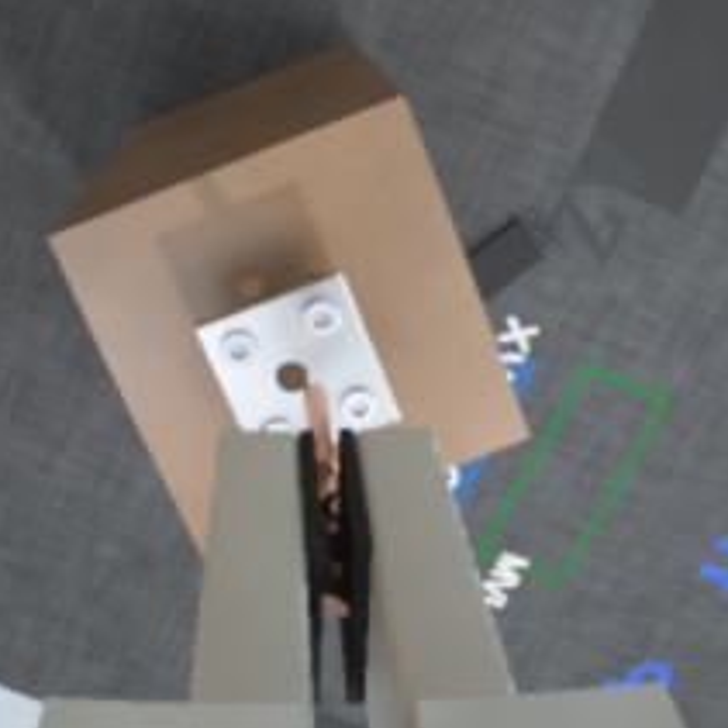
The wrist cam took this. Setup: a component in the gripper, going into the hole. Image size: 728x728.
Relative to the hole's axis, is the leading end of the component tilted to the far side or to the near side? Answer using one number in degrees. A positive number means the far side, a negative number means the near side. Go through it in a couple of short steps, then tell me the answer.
If it were straight, the component would be seen about 23° from end-on
It's seen about 23° from end-on
Its back end leans 23 - 23 = 0°
So: 0
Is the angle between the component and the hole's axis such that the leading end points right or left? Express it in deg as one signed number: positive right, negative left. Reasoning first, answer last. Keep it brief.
Leading end at (315, 392)
50 mm back along its center line: (331, 558)
If it were straight, that would be at (331, 558)
The difference has a component of 0.0 px left
At about 8.59 px/mm, that's 0.0 / 8.59 = 0.0 mm
Its back end leans asin(0.0 / 50) = 0° that way
So: 0
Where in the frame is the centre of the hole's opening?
(291, 377)
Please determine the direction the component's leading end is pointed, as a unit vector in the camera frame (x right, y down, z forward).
[-0.01, -0.20, 0.98]
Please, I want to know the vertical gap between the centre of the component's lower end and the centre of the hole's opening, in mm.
5.7
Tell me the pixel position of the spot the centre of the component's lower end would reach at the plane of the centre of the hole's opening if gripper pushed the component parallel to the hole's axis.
(313, 378)
